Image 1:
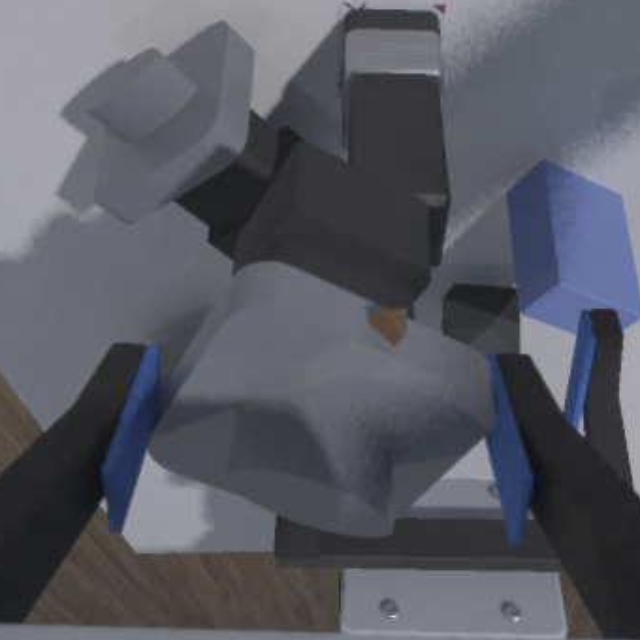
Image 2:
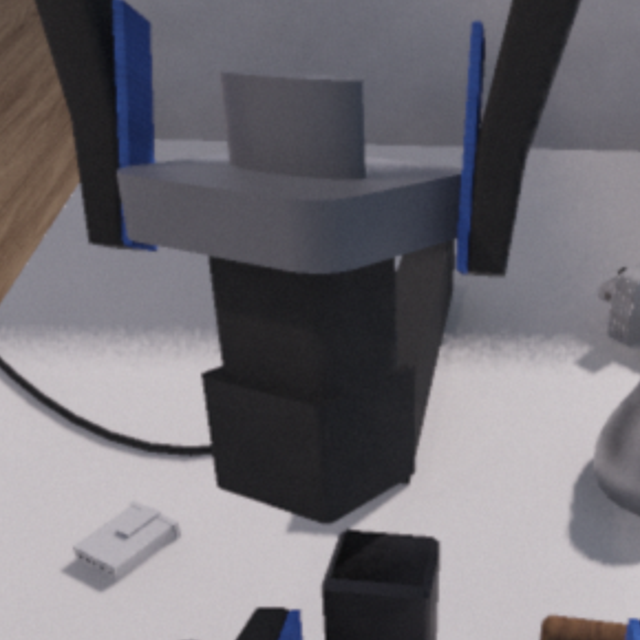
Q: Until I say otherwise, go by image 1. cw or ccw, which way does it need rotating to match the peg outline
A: ccw
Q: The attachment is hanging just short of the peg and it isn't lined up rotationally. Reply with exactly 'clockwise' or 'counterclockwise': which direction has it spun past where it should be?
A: clockwise
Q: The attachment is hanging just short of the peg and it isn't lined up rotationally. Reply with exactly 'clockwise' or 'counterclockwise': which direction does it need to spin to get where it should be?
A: counterclockwise
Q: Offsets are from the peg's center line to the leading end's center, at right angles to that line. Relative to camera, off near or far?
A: Near
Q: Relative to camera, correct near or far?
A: Far
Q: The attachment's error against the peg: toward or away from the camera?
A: Toward
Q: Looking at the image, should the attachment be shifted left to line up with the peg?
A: No
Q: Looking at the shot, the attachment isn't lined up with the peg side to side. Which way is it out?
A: Left
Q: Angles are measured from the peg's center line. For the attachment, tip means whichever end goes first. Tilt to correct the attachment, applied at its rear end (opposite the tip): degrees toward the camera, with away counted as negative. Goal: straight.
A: -4°
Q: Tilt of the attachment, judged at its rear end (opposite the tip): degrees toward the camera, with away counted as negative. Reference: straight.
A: 4°
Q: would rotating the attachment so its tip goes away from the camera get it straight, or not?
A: no
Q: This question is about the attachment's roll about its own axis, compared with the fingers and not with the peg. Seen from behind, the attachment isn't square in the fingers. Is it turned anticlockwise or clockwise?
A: clockwise
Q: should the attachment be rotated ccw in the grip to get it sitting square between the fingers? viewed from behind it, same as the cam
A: yes
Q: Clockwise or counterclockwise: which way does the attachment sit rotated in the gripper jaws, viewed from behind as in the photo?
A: Clockwise
